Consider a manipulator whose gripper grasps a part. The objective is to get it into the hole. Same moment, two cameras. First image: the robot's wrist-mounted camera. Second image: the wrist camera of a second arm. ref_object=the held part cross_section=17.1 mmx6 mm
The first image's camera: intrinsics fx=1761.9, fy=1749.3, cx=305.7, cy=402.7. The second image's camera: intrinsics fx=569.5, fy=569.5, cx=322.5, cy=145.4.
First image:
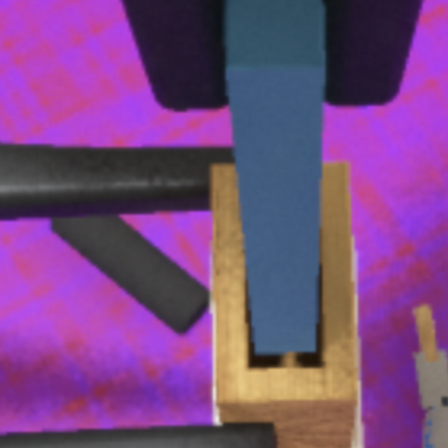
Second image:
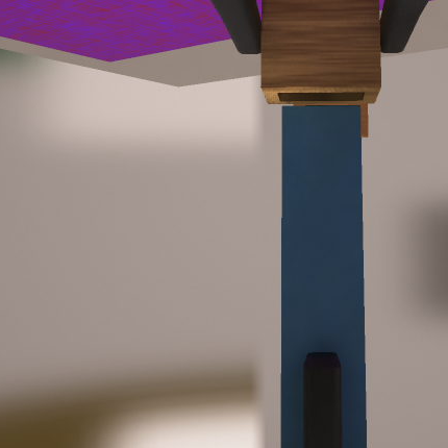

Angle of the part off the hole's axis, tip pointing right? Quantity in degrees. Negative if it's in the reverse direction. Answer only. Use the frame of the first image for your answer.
0

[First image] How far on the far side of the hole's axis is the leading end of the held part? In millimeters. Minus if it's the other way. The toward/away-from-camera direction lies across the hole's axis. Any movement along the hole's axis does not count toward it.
0.0
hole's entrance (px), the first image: [283, 278]
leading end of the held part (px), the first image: [283, 271]
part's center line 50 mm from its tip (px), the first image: [276, 74]
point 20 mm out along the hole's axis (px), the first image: [281, 216]
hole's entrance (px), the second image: [321, 96]
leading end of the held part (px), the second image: [321, 108]
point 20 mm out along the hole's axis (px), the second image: [321, 186]
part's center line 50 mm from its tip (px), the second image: [323, 342]
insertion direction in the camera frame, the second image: [-0.01, -0.99, 0.15]
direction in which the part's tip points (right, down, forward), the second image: [-0.01, -0.99, 0.15]
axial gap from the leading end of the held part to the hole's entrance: 2.6 mm
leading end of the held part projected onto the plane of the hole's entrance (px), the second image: [321, 96]
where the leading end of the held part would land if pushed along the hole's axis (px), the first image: [283, 278]
